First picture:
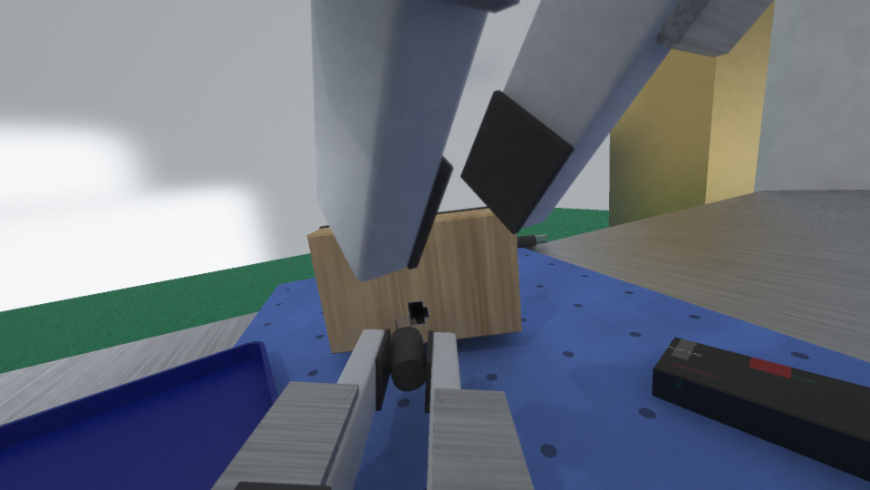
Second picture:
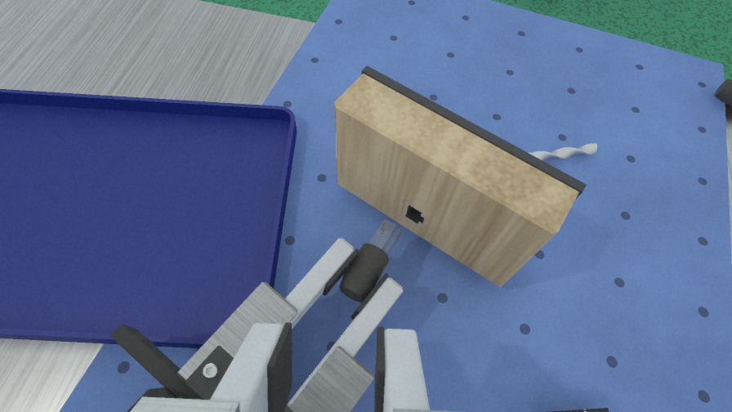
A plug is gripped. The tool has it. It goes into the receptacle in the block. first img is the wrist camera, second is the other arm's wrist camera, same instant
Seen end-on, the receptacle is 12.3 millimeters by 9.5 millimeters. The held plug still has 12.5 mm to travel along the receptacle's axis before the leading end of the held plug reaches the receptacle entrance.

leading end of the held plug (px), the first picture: (405, 325)
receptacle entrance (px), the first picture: (416, 313)
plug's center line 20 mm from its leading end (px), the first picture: (407, 347)
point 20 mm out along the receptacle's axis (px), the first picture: (415, 332)
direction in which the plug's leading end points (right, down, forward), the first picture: [-0.12, -0.21, 0.97]
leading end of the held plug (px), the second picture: (391, 227)
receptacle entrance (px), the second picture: (413, 214)
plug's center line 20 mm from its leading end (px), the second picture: (371, 260)
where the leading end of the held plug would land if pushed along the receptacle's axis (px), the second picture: (404, 209)
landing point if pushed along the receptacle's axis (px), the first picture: (407, 314)

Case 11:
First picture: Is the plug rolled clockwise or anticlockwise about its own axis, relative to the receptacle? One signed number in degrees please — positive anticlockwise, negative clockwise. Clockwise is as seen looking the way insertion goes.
9

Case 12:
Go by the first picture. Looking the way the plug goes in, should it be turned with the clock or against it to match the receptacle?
With it

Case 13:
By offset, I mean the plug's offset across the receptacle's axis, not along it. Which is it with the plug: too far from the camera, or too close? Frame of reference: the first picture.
Too far from the camera, 1.2 mm.

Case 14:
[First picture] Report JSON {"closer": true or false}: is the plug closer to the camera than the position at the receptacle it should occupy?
{"closer": false}

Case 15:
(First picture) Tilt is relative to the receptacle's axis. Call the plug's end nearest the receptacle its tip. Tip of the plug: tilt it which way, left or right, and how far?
5° to the right

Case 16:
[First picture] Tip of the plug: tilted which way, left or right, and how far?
5° to the left
